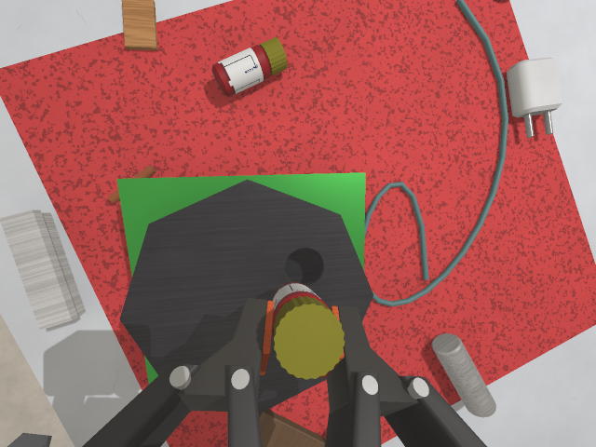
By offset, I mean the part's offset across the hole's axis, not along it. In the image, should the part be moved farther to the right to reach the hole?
Yes
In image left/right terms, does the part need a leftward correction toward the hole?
No
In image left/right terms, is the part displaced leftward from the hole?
Yes
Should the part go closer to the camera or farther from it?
Closer
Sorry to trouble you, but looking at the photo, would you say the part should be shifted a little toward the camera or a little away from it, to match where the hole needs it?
toward
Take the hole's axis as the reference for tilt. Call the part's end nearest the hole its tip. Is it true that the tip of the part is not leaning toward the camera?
Yes
